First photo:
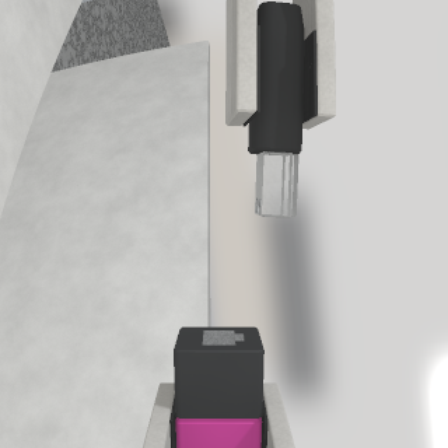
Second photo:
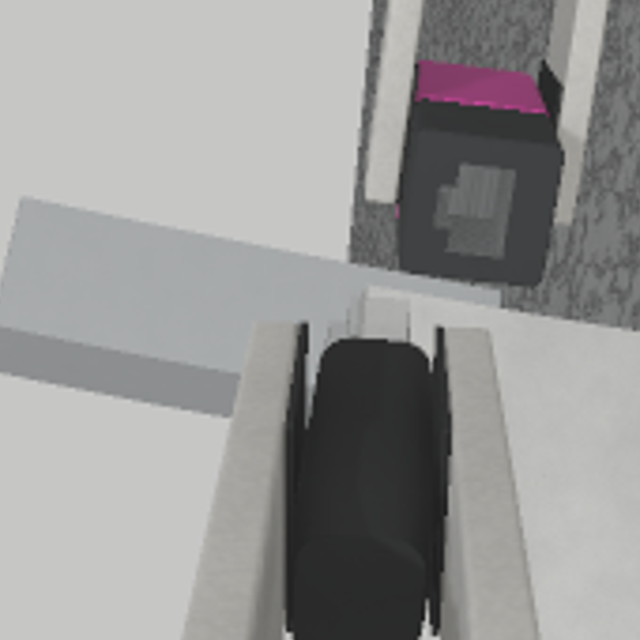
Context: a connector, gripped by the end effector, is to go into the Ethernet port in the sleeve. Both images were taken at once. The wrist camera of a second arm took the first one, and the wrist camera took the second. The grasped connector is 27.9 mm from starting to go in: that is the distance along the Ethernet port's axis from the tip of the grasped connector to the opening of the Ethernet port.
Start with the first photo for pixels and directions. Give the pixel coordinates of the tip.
x=271, y=215

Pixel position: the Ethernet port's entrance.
x=218, y=337

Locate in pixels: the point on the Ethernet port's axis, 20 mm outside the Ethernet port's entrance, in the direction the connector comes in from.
x=219, y=251

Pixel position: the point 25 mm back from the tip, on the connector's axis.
x=275, y=112

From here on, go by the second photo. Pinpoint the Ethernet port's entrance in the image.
x=481, y=211

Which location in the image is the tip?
x=377, y=343

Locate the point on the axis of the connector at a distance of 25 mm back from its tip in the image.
x=369, y=449

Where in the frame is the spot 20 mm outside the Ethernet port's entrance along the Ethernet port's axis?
x=492, y=269

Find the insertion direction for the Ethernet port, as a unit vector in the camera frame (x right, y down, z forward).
[0.00, -0.23, 0.97]

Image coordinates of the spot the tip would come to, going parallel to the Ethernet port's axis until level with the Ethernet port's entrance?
x=379, y=252

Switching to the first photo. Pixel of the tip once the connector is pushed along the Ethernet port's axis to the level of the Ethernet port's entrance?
x=269, y=329

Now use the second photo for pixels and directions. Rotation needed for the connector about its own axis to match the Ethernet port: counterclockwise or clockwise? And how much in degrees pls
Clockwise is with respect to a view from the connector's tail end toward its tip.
clockwise, 4°

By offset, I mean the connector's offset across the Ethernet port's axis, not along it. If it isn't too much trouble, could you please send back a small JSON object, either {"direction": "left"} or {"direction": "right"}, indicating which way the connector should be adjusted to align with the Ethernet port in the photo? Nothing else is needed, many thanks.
{"direction": "right"}

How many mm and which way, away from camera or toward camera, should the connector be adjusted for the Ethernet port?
4.6 mm toward the camera.

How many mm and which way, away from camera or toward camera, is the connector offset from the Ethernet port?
4.6 mm away from the camera.

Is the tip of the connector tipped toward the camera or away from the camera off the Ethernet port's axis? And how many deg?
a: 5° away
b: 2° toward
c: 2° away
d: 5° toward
c

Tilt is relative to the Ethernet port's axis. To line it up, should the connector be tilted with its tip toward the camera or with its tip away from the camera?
Tilt it 2° with its tip toward the camera.

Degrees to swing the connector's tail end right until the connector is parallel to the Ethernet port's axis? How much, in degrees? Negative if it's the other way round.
1
